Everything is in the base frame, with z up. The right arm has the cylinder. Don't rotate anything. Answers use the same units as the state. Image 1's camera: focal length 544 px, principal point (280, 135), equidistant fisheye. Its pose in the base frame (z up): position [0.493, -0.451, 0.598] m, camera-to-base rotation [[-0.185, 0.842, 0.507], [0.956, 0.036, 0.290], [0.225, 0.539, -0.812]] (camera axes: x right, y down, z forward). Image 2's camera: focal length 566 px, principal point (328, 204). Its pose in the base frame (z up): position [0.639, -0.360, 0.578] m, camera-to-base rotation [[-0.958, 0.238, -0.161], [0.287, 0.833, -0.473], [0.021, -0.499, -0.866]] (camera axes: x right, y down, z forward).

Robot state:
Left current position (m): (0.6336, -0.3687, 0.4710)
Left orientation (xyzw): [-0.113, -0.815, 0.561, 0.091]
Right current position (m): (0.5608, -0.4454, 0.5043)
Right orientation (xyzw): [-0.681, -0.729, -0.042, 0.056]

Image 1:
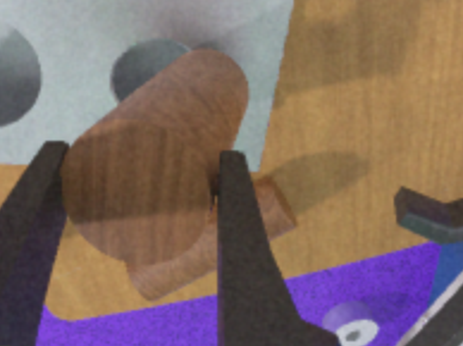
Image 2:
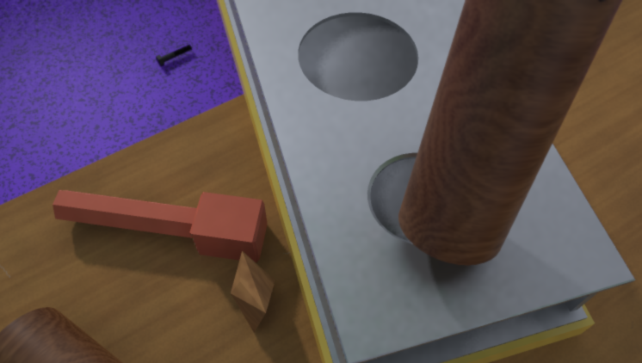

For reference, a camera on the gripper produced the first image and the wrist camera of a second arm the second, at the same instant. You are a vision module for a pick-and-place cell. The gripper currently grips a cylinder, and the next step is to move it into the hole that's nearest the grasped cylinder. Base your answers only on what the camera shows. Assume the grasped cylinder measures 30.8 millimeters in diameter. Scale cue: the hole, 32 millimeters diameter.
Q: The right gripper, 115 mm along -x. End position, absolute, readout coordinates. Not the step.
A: (0.4458, -0.4454, 0.5043)
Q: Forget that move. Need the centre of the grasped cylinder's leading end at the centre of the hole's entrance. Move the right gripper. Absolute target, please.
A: (0.5620, -0.4617, 0.4955)
